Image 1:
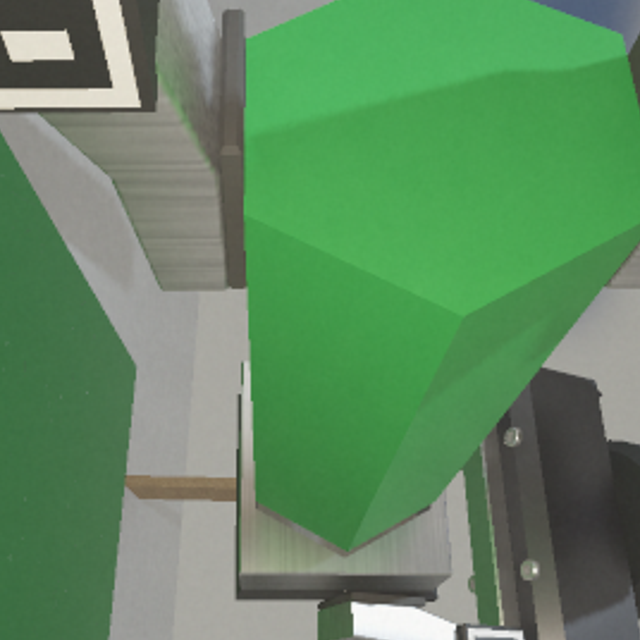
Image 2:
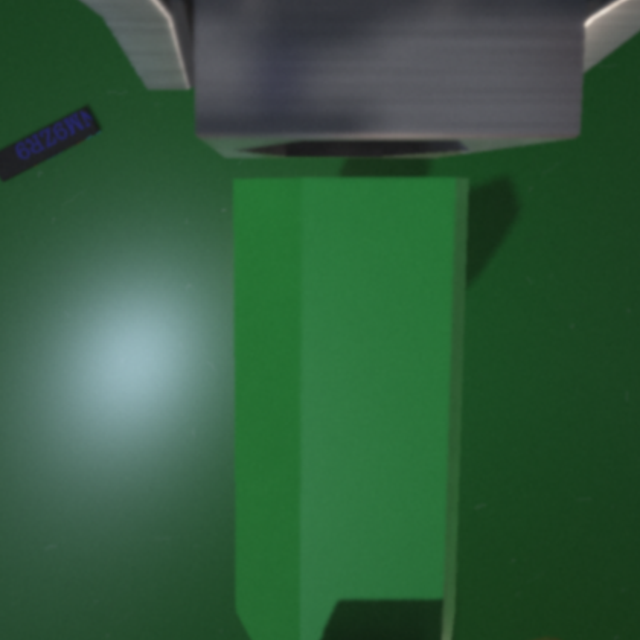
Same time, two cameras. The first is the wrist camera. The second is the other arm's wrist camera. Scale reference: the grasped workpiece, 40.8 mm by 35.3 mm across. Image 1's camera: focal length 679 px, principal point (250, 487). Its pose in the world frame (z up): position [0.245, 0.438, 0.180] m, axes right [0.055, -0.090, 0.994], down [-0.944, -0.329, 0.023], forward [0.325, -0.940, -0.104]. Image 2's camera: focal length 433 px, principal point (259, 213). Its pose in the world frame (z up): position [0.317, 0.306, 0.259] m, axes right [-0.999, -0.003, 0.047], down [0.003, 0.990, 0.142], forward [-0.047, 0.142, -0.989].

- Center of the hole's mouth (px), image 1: (341, 461)
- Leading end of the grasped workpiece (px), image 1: (343, 452)
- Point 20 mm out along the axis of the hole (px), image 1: (353, 421)
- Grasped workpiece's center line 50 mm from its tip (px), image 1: (385, 311)
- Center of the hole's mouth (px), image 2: (351, 150)
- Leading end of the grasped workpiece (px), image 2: (350, 178)
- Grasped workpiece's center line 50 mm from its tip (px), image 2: (347, 455)
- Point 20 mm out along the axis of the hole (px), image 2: (349, 265)
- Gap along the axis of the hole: 4.9 mm
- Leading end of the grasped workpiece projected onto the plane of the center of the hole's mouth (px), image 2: (351, 150)
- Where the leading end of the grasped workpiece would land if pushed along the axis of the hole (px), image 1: (340, 461)

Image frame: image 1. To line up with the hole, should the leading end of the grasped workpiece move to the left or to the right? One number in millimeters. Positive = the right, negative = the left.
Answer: 0.1

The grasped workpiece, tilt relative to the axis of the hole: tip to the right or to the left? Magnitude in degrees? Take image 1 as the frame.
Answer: 0 degrees

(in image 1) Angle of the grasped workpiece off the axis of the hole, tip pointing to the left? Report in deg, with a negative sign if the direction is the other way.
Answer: 0
